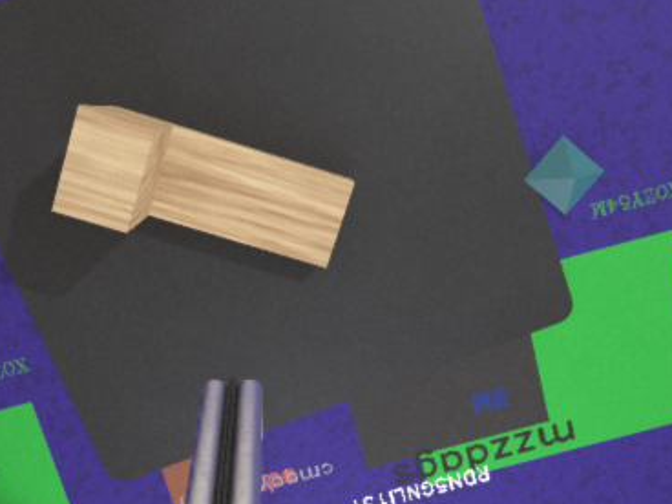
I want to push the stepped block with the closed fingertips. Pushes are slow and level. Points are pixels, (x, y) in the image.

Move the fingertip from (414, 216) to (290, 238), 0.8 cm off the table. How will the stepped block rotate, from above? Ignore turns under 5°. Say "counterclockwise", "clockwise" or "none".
clockwise
